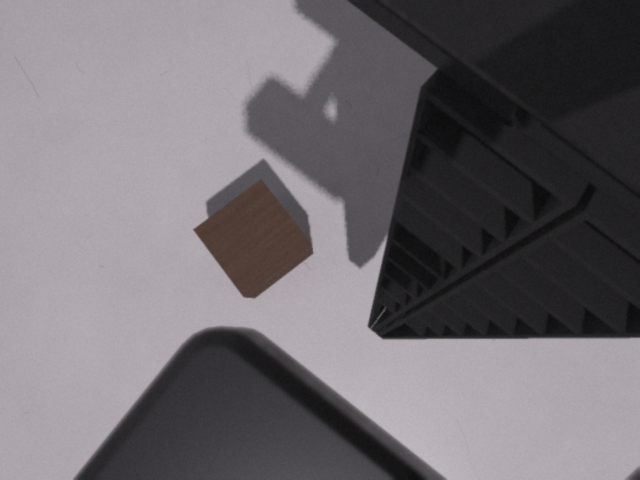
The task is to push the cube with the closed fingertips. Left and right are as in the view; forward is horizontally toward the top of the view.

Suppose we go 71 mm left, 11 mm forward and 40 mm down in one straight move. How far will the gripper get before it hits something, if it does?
About 58 mm
